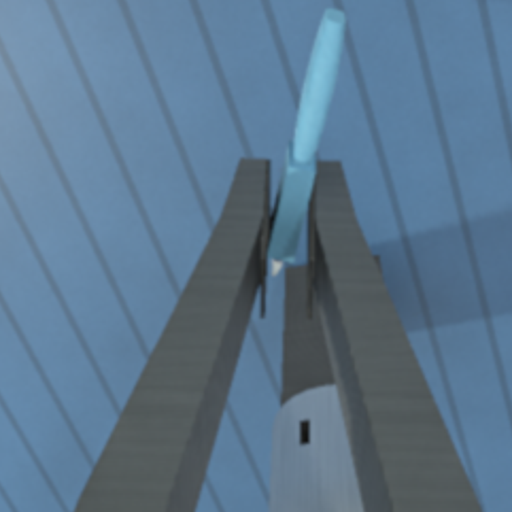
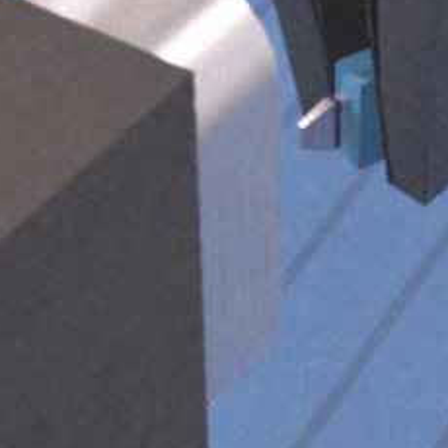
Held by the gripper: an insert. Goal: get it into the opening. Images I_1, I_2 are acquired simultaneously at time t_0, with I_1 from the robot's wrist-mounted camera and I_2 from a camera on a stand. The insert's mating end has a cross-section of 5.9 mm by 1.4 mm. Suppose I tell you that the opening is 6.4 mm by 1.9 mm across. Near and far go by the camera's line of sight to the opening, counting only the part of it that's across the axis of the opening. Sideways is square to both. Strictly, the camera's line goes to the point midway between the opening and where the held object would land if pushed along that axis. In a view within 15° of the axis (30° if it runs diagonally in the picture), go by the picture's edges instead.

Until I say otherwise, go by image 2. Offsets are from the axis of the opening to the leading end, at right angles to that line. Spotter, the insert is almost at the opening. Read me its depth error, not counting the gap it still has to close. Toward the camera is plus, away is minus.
-8.1 mm
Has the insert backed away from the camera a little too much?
Yes
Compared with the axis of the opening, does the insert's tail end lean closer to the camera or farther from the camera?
Closer
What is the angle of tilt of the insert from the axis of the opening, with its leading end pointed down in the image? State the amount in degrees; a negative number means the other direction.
-18
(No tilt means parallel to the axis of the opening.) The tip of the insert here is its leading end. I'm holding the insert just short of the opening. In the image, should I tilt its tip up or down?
Down
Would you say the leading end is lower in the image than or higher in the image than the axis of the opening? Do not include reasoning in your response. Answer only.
Lower
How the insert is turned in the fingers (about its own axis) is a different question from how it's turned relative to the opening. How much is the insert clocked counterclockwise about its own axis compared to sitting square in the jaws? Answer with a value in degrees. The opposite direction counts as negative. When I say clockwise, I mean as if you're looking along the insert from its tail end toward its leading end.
0
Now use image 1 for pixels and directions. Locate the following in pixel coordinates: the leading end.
(274, 270)
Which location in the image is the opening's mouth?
(305, 432)
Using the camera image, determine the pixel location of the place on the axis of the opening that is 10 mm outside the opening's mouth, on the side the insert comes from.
(295, 387)
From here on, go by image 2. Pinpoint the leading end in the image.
(300, 136)
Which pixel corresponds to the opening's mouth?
(132, 223)
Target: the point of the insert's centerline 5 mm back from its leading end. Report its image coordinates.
(341, 119)
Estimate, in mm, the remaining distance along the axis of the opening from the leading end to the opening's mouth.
28.2 mm
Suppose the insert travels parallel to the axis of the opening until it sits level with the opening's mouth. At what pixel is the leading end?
(131, 294)
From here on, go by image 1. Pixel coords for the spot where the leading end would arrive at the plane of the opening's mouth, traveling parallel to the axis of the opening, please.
(301, 398)
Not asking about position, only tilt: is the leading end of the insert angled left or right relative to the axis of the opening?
Left
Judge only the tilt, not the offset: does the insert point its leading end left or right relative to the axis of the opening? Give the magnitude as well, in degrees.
22° left
